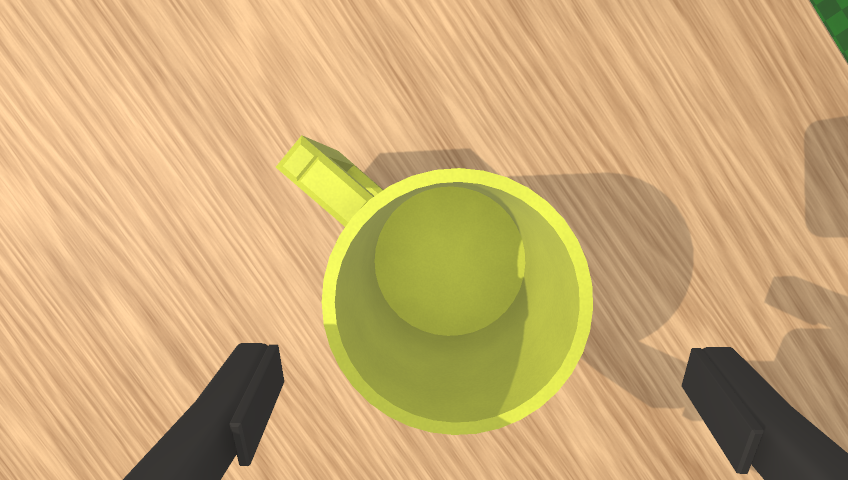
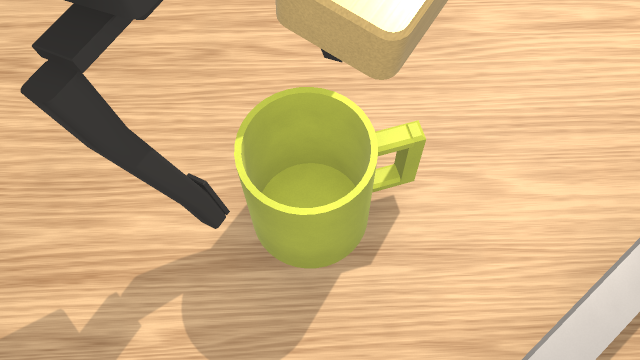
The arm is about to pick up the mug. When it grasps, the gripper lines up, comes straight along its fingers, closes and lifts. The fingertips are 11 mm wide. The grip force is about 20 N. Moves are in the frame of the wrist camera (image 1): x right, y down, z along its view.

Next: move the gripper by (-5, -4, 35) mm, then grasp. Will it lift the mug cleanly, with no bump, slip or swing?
Yes.
